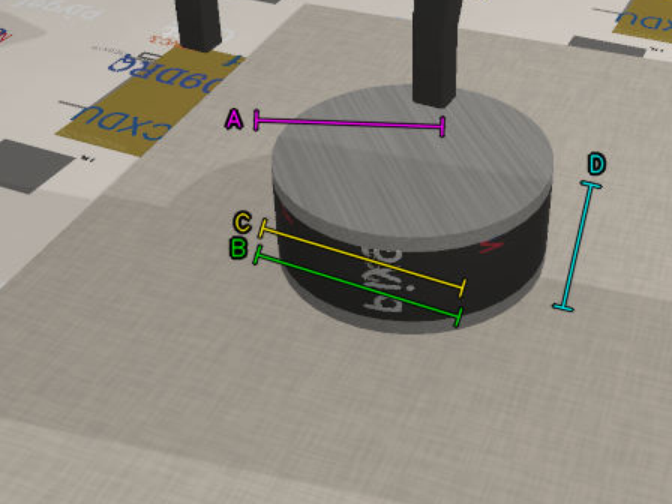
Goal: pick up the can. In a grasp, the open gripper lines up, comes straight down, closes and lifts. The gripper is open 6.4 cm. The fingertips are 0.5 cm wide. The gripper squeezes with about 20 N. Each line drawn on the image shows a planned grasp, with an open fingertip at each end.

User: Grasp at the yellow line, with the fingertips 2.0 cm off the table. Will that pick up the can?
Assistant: No
